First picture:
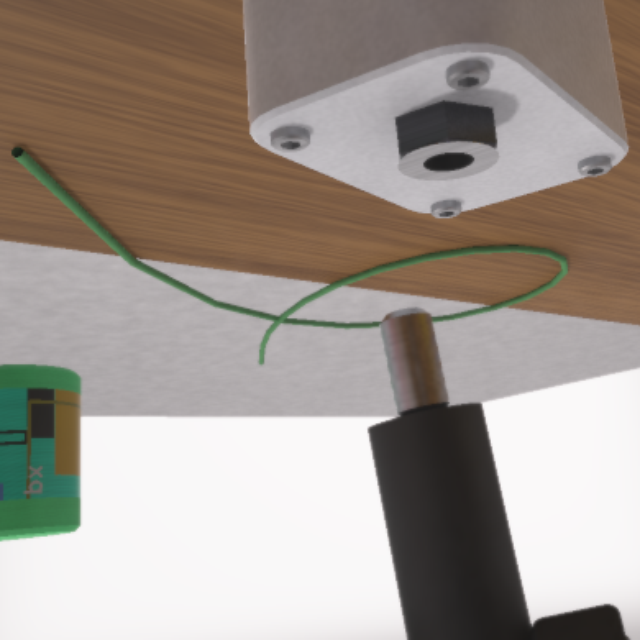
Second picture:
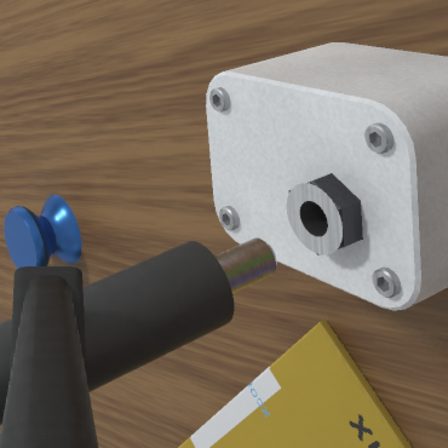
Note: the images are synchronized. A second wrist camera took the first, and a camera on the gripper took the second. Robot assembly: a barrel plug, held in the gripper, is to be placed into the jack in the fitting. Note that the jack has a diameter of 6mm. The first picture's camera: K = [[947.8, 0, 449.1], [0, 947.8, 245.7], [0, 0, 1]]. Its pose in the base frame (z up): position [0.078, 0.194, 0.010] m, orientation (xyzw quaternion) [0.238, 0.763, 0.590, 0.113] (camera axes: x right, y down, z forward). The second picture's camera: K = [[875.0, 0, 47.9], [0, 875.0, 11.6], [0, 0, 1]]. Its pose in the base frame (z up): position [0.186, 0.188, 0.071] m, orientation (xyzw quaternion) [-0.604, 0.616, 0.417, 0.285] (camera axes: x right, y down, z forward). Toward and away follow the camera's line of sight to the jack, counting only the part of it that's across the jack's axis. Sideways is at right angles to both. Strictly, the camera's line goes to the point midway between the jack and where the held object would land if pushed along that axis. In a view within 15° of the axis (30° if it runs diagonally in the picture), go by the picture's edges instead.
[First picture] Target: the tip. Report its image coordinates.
(403, 312)
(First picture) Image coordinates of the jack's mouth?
(448, 161)
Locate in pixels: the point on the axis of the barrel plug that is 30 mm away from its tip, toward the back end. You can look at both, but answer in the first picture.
(465, 611)
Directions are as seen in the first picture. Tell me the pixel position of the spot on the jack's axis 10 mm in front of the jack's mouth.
(458, 243)
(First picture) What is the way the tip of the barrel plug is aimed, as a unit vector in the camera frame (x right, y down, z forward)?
[-0.21, -0.94, 0.26]
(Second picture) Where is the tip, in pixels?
(267, 254)
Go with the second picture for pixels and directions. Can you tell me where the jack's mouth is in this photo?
(313, 218)
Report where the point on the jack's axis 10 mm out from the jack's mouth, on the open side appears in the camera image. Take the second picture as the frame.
(269, 236)
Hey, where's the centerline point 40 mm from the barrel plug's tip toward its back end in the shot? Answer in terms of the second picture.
(20, 368)
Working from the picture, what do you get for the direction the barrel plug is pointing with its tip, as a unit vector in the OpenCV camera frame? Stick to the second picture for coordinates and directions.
[0.88, -0.24, 0.42]
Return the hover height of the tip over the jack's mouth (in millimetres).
18.6 mm
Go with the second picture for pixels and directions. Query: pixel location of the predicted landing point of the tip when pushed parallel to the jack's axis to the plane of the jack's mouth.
(355, 217)
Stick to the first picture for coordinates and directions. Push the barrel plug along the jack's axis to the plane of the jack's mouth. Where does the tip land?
(387, 147)
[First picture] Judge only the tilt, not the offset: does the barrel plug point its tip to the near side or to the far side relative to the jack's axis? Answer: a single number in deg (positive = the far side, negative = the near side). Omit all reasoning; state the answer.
-1
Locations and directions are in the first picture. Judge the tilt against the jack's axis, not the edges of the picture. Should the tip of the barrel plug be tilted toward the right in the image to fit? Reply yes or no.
yes
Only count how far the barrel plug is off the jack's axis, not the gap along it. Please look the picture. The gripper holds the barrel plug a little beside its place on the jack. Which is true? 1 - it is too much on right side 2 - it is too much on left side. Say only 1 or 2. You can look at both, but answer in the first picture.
2
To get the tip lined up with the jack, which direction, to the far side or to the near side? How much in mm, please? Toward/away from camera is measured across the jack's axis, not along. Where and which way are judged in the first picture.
Far side, 6.1 mm
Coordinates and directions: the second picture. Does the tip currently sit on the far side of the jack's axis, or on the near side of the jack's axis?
Near side
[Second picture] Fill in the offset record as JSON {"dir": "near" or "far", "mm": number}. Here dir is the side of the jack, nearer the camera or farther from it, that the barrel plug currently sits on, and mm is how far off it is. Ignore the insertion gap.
{"dir": "near", "mm": 8.8}
